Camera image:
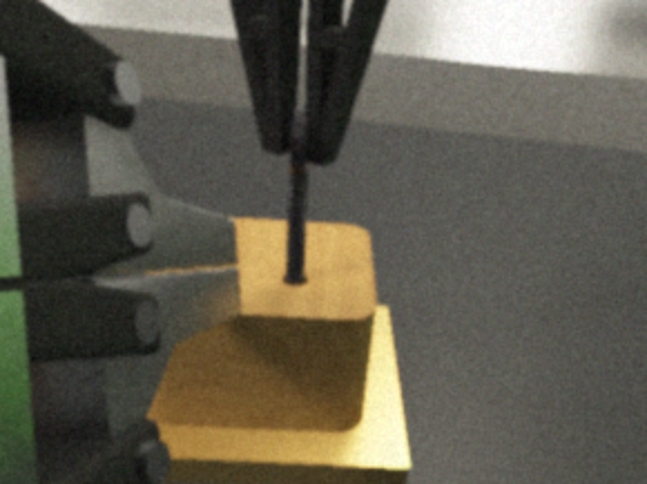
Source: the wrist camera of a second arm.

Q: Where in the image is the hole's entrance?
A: [294, 279]
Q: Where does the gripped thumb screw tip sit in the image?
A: [294, 278]
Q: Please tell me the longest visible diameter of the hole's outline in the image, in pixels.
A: 26
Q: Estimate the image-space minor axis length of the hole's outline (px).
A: 13
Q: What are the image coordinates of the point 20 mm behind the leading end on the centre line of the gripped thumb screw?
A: [298, 185]
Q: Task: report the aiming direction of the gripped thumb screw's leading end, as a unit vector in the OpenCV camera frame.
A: [-0.07, 0.87, 0.49]
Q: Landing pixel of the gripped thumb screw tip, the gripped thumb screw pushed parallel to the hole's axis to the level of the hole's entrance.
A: [294, 279]
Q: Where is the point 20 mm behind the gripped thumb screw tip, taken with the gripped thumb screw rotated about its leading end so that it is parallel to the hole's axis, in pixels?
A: [298, 185]
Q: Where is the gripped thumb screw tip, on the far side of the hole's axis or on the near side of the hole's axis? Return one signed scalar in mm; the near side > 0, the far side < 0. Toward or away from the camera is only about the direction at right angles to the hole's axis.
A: 0
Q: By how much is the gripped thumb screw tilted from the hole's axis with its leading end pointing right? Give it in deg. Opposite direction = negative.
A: 0
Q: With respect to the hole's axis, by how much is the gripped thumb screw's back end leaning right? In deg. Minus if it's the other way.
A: 0
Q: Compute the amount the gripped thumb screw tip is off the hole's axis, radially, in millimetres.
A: 0
